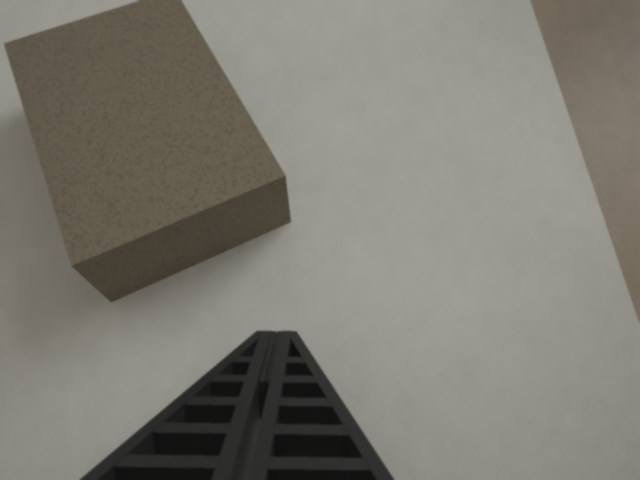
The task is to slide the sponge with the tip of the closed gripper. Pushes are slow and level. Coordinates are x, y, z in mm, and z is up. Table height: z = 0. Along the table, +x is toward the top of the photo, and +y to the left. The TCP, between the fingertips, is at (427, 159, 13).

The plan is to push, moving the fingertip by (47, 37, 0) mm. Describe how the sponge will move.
It slides along with almost no turn.

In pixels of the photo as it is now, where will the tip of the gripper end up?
(178, 215)

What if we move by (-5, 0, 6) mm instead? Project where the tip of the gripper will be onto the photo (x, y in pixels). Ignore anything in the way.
(274, 358)
